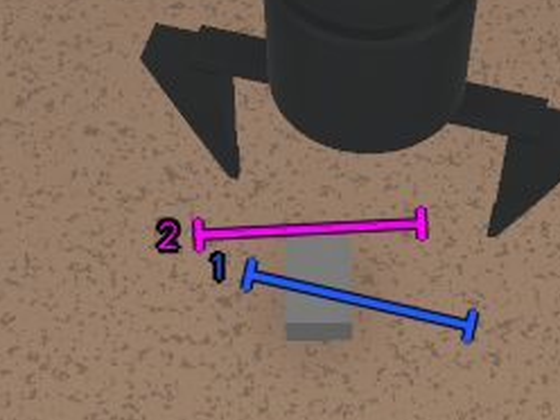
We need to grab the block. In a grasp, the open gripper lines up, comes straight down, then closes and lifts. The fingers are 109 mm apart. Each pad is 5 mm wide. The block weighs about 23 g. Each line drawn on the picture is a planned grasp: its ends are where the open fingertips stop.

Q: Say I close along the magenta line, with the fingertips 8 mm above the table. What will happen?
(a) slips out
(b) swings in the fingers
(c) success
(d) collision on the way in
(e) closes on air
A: e
